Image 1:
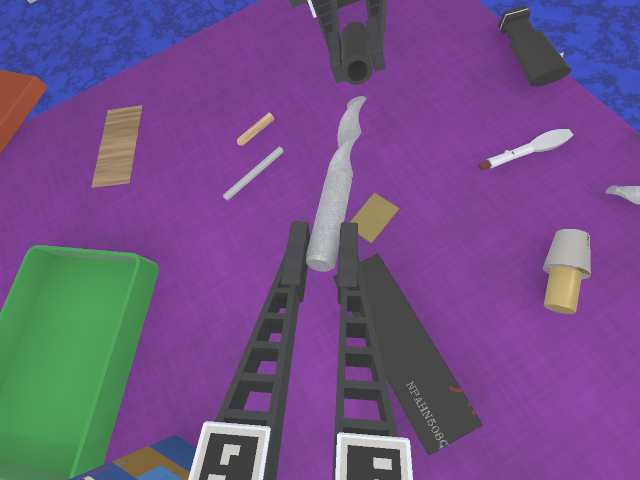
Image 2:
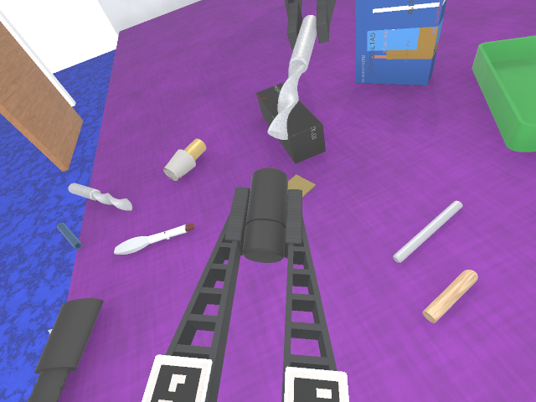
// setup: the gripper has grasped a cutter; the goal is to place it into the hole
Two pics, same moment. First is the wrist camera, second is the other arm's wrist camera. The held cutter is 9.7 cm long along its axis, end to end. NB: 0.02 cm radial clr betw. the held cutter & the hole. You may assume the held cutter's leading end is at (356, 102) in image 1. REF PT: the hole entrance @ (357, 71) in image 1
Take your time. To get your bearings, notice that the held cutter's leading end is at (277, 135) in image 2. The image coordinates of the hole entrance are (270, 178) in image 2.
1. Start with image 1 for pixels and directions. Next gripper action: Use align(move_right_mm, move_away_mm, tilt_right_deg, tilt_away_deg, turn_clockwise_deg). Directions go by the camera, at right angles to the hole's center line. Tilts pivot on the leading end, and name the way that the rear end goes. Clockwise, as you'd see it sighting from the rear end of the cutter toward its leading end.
align(1.9, -0.6, 10, 1, 0)
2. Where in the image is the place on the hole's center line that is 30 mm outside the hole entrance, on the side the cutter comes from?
(360, 104)
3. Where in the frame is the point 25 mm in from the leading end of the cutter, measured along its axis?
(348, 134)
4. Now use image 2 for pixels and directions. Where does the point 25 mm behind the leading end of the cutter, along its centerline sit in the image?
(288, 100)
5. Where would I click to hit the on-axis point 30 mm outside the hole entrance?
(274, 130)
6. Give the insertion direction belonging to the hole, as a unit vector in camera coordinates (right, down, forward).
[-0.08, 0.87, -0.48]
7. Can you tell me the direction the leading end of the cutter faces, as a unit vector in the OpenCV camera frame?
[-0.24, 0.88, -0.41]
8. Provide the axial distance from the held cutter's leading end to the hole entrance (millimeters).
26.9
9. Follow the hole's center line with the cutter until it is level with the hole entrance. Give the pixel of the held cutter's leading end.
(274, 178)
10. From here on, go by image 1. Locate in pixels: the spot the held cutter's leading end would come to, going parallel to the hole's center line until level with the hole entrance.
(354, 72)
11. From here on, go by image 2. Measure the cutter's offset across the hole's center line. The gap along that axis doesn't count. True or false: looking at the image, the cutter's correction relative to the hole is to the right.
False
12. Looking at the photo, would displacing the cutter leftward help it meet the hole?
Yes
